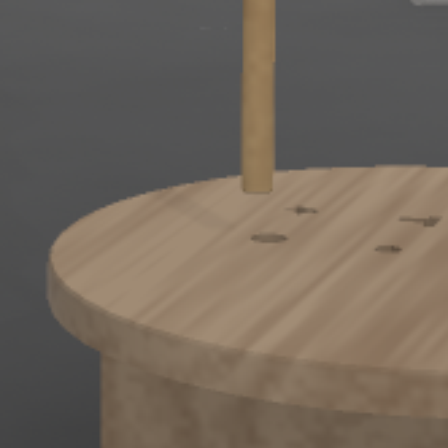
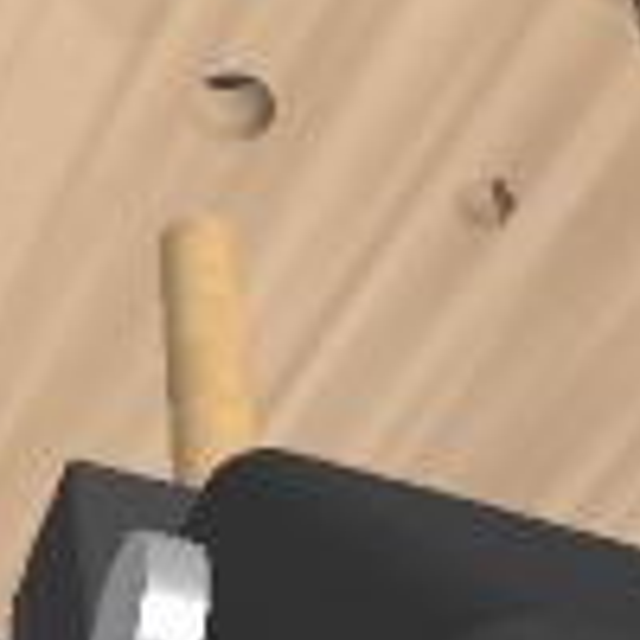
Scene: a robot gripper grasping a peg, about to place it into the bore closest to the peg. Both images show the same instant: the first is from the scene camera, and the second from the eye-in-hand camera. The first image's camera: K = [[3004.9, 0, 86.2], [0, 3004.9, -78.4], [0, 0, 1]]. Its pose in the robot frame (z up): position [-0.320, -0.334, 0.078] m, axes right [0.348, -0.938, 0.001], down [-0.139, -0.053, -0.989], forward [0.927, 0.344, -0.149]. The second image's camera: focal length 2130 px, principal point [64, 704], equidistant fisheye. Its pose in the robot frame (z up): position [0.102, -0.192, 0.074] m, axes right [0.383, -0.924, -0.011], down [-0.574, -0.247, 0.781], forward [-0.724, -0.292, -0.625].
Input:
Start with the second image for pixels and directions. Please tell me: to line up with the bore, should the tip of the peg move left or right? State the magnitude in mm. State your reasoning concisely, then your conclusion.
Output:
Tip at [197, 243], bore at [231, 109]
Gap along the axis ≈ 7.1 mm
Pushed straight in, it lands at [192, 163]
Its miss has a component of 42.5 px left
Scale that way ≈ 18.29 px/mm
Offset = 42.5 / 18.29 = 2.3 mm
=> right, 2.3 mm

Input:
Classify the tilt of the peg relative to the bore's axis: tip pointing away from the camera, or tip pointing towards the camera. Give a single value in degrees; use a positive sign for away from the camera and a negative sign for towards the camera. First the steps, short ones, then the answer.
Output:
Tip at [197, 243]
10 mm back along its center line: [206, 355]
If it were straight, that would be at [203, 370]
The difference has a component of 14.1 px towards the camera
At about 14.98 px/mm, that's 14.1 / 14.98 = 0.9 mm
Its rear end leans asin(0.9 / 10) = 5° that way, so its tip points away from the camera
=> 5

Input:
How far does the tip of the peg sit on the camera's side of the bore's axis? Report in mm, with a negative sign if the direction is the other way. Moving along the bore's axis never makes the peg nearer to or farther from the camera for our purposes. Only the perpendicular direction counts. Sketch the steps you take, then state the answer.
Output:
The second image: tip at [197, 243], bore at [231, 109]
The first image: tip at [256, 191], bore at [268, 238]
Let g be the gap along the axis, d the offset away from the second image's camera, and s the offset to the right in the second image
s ≈ -2.3 mm
In the second image it looks 7.0 mm out along the axis: 0.58 g + 0.81 d + 0.01 s = 7.0
In the first image it looks 5.9 mm out along the axis: 0.97 g - 0.25 d + 0.05 s = 5.9
Solving: g = 7.1 mm, d = 3.6 mm
=> -3.6
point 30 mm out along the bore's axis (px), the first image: [271, 9]
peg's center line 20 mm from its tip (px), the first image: [258, 35]
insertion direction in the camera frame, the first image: [0.00, 0.99, 0.15]
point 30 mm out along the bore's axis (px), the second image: [262, 505]
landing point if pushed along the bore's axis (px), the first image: [256, 245]

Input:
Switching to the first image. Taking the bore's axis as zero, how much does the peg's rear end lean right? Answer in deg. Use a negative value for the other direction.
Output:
0
